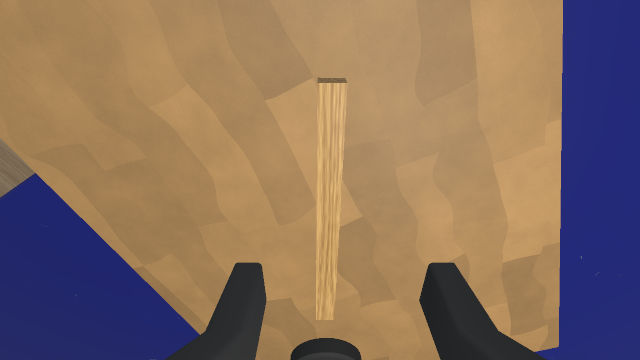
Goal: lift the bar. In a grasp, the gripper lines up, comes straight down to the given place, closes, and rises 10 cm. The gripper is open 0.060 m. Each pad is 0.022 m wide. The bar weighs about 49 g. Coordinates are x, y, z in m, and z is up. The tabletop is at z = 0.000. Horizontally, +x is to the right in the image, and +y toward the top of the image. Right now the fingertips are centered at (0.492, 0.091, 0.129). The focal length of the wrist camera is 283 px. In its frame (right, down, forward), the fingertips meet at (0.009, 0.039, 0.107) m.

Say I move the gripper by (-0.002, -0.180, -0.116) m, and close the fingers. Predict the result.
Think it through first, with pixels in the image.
Open fingertips: (298, 313) and (355, 313)
Their height above the table: 0.013 m
Way in: clear.
The fingers overlap it by 0.005 m from their tips.
Width at the pads: 0.018 m
Once gripped, the pads press on it head-on.
Weight: about 49 g
Center of mass: (327, 223), 0.112 m horizontally from the middle of where it's gripped
The pads can hold that.
Answer: It's held firmly, and lifts cleanly.

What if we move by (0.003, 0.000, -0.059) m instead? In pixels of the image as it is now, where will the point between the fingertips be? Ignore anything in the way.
(341, 198)

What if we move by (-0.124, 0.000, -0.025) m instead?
(67, 239)
